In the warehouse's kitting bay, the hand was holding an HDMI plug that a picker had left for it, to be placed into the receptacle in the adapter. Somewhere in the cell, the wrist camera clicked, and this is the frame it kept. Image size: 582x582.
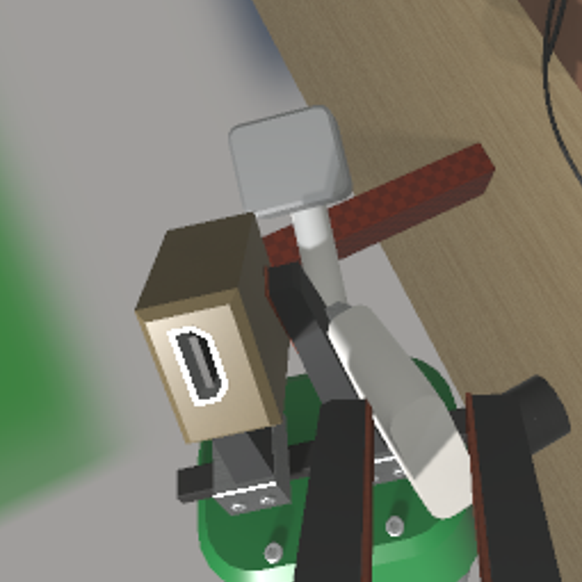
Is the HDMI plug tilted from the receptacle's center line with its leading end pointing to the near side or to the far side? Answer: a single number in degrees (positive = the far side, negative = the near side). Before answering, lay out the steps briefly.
Leading end at (351, 334)
30 mm back along its center line: (410, 419)
If it were straight, that would be at (354, 460)
The difference has a component of 37.4 px to the near side
At about 5.73 px/mm, that's 37.4 / 5.73 = 6.5 mm
Its rear end leans asin(6.5 / 30) = 13° that way, so its leading end points to the far side
Final answer: 13
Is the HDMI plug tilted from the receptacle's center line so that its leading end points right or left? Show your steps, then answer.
Leading end at (351, 334)
30 mm back along its center line: (410, 419)
If it were straight, that would be at (354, 460)
The difference has a component of 50.0 px right
At about 7.02 px/mm, that's 50.0 / 7.02 = 7.1 mm
Its rear end leans asin(7.1 / 30) = 14° that way, so its leading end points left
Final answer: Left
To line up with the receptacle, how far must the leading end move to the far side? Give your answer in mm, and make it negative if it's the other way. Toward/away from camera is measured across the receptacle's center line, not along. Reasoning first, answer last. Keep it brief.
Leading end at (351, 334), receptacle at (200, 365)
Gap along the axis ≈ 1.1 mm
Pushed straight in, it lands at (351, 330)
Its miss has a component of 47.0 px to the near side
Scale that way ≈ 4.75 px/mm
Offset = 47.0 / 4.75 = 9.9 mm
Final answer: 9.9
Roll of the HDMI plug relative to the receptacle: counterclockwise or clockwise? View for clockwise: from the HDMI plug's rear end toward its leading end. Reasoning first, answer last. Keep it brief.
Across its leading end, its midline runs from (340, 341) to (362, 327)
Matched to the receptacle, that would run from (339, 339) to (363, 329)
So it's rolled about 10° counterclockwise
Final answer: Counterclockwise
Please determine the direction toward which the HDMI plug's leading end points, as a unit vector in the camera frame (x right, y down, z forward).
[-0.33, -0.16, 0.93]
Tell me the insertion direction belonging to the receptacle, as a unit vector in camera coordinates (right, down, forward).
[-0.07, -0.35, 0.93]
